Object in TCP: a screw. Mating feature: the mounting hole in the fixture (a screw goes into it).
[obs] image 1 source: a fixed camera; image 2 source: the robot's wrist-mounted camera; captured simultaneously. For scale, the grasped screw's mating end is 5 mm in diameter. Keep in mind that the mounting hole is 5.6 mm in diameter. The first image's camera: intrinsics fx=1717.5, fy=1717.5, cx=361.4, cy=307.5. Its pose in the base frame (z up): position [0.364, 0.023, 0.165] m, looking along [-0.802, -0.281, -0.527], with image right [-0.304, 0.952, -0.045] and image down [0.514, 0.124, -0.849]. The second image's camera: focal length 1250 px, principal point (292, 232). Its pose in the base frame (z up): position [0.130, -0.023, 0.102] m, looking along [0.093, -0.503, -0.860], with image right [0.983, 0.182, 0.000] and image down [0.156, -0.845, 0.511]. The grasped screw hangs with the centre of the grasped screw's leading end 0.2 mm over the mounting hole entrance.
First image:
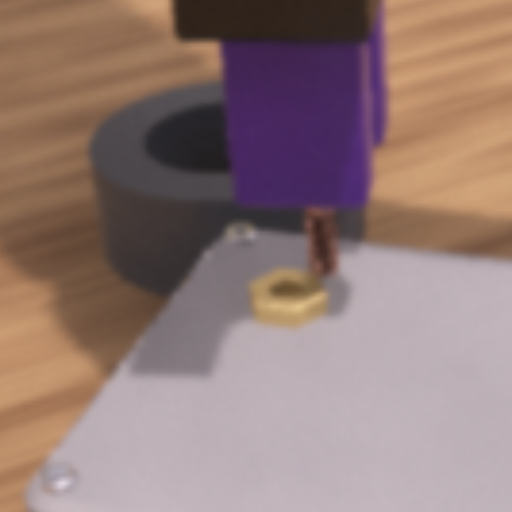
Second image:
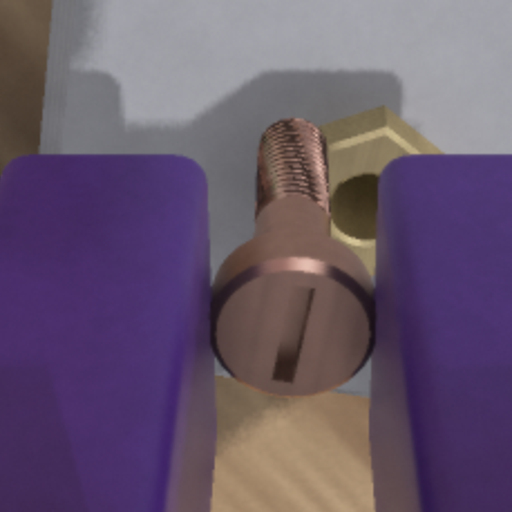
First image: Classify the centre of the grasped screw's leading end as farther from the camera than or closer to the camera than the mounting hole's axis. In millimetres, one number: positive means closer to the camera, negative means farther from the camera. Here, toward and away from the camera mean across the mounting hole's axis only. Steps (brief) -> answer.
The first image: tip at (324, 269), mounting hole at (287, 287)
The second image: tip at (292, 147), mounting hole at (367, 210)
Let g be the gap along the axis, d the offset away from the first image's camera, and s the offset to the right in the first image
s ≈ 6.2 mm
In the first image it looks 2.4 mm out along the axis: 0.86 g + 0.51 d - 0.01 s = 2.4
In the second image it looks -4.8 mm across the axis (right is positive): -1.0 d - 0.07 s = -4.8
Solving: g = 0.3 mm, d = 4.4 mm
Answer: -4.4
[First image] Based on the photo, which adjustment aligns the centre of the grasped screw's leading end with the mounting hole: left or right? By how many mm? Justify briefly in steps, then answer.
Tip at (324, 269), mounting hole at (287, 287)
Gap along the axis ≈ 0.2 mm
Pushed straight in, it lands at (324, 270)
Its miss has a component of 38.0 px right
Scale that way ≈ 6.15 px/mm
Offset = 38.0 / 6.15 = 6.2 mm
Answer: 6.2 mm left
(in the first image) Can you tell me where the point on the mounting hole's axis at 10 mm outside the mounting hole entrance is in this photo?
(282, 233)
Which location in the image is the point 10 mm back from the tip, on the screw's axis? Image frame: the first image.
(320, 216)
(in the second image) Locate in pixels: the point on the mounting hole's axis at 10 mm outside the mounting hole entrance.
(375, 284)
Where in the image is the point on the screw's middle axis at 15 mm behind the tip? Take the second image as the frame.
(292, 257)
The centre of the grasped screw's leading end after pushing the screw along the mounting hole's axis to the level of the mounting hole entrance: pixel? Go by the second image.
(292, 146)
